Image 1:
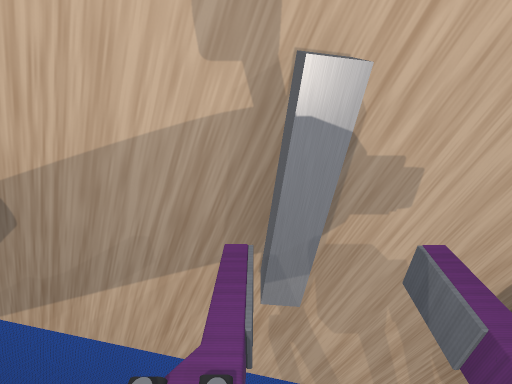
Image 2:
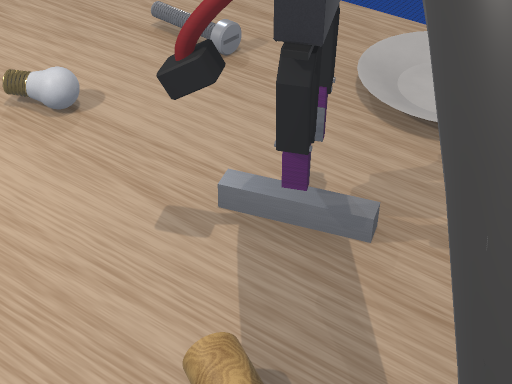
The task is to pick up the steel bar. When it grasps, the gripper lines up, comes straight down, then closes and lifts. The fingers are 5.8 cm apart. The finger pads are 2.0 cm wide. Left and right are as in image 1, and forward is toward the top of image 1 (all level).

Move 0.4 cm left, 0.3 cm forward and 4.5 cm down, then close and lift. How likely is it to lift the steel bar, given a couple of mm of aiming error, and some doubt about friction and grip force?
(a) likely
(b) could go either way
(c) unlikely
a
